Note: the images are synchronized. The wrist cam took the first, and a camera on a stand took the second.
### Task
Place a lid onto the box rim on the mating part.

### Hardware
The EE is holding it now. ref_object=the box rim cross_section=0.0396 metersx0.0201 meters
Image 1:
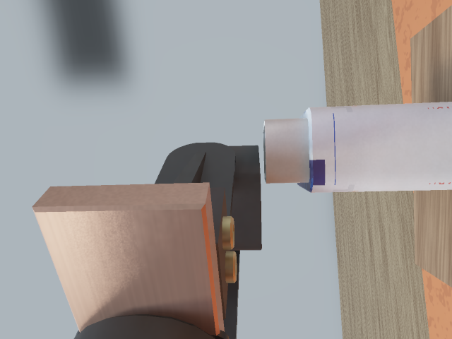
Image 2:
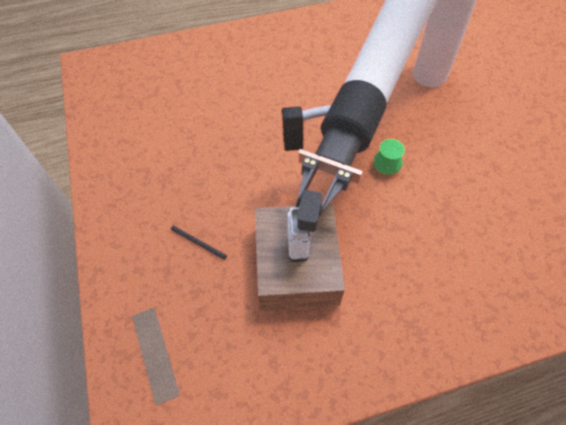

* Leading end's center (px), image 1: (259, 192)
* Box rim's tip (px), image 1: (264, 152)
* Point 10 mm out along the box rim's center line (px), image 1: (236, 153)
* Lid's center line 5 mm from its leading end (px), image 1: (245, 192)
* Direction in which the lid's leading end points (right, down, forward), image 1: [1.00, -0.02, -0.08]
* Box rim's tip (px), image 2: (298, 220)
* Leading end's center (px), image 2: (309, 216)
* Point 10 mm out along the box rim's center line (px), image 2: (299, 216)
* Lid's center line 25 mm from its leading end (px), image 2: (309, 205)
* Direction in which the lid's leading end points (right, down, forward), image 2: [0.01, 0.51, 0.86]
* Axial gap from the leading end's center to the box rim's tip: 2.0 mm
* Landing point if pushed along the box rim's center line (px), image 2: (309, 216)
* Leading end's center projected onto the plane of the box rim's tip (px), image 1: (265, 191)
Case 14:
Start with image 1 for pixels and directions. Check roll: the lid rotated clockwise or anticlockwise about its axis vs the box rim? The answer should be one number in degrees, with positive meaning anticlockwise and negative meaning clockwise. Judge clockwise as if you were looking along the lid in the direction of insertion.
-15.8
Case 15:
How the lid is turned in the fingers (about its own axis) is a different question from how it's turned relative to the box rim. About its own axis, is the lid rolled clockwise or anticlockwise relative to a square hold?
Anticlockwise
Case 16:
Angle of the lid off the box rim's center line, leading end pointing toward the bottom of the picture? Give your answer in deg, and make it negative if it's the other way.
0.3
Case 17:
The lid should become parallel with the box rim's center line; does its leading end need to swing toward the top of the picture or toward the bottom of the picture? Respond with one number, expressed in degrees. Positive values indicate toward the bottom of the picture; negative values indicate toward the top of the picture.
-0.3
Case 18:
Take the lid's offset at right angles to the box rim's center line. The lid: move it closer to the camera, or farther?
Farther
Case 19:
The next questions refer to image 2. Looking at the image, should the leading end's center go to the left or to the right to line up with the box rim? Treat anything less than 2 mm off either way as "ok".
Left
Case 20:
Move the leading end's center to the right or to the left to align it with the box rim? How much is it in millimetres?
Left, 12.9 mm
